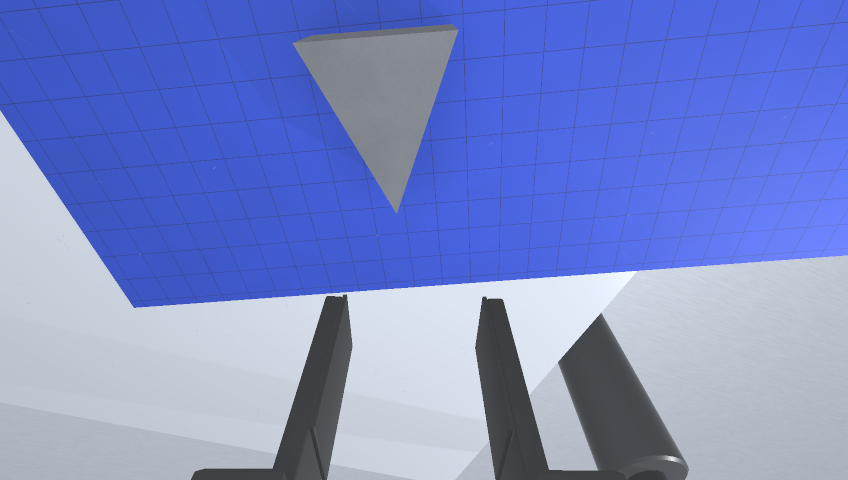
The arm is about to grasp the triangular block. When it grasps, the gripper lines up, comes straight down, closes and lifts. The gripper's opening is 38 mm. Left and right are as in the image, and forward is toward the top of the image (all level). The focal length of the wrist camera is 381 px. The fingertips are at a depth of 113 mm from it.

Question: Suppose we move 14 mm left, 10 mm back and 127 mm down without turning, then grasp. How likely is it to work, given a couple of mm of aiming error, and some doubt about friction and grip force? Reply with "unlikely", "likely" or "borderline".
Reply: borderline
